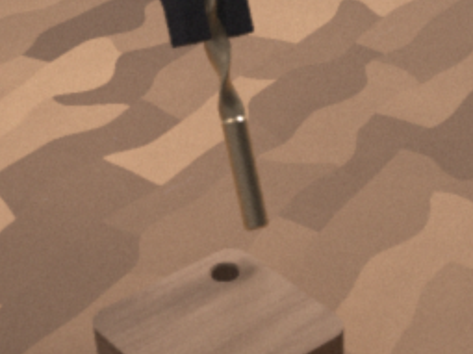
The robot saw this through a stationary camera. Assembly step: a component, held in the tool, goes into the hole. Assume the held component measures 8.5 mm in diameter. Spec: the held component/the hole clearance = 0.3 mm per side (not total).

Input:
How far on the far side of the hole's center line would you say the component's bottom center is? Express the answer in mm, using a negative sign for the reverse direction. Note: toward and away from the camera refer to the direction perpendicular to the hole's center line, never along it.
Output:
10
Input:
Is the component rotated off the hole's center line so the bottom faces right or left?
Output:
Right
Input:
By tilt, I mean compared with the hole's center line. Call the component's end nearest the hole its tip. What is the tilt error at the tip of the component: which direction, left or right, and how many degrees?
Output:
Right, 8.4°
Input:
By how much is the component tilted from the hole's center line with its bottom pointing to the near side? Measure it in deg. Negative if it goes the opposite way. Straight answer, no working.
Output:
29.0
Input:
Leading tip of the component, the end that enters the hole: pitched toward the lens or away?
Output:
Toward the lens
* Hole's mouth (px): [225, 271]
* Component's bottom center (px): [257, 228]
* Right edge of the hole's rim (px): [239, 270]
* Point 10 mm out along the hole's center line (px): [223, 246]
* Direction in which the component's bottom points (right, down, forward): [0.21, 0.97, 0.07]
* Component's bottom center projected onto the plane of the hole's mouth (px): [258, 251]
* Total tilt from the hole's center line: 30.1°
